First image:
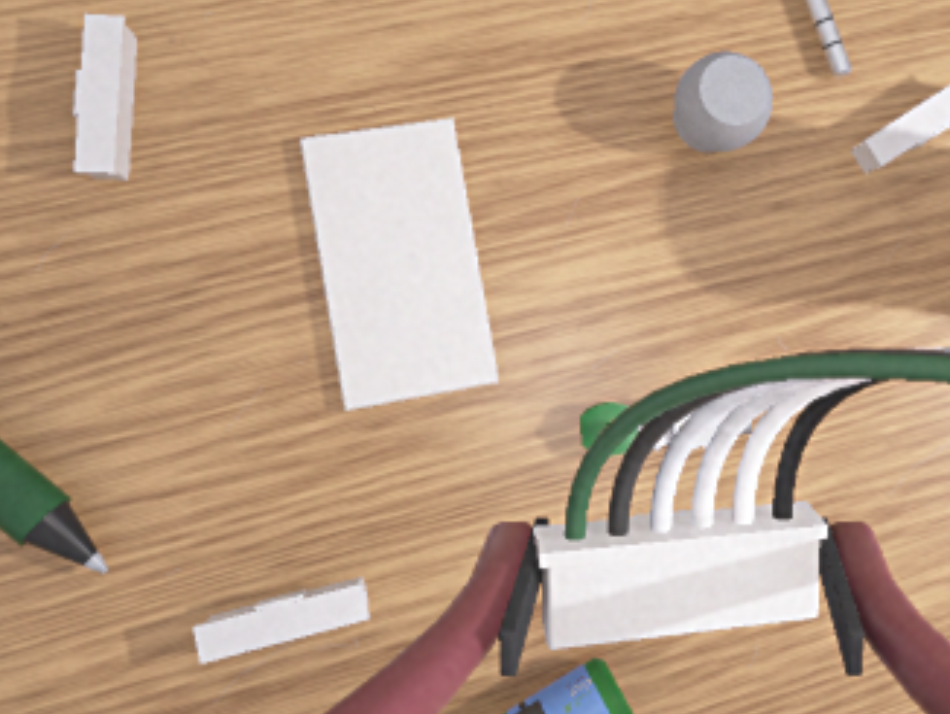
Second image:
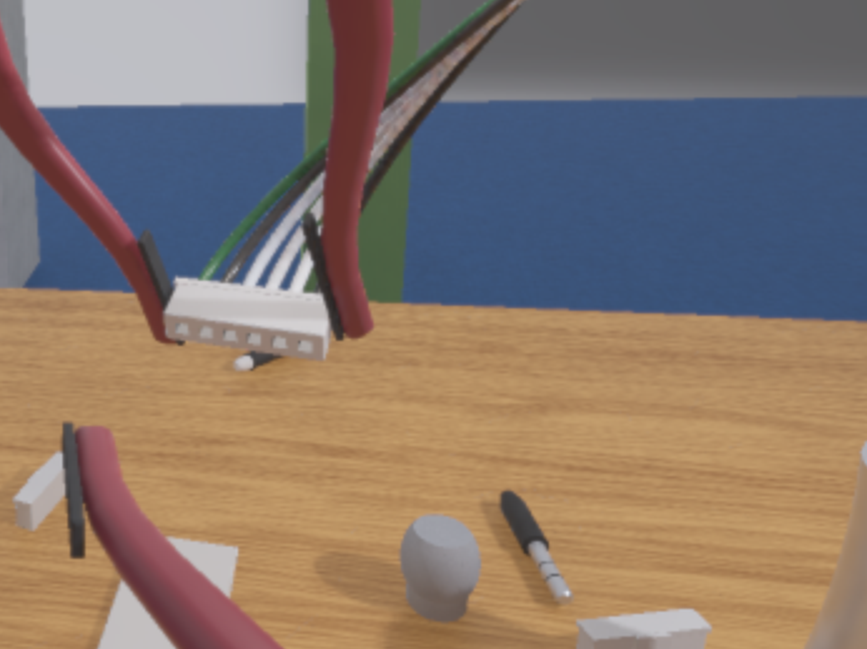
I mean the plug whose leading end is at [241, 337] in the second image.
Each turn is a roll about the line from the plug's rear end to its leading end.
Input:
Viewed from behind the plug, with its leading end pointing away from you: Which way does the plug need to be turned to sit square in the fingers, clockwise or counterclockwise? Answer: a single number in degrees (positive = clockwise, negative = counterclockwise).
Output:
13
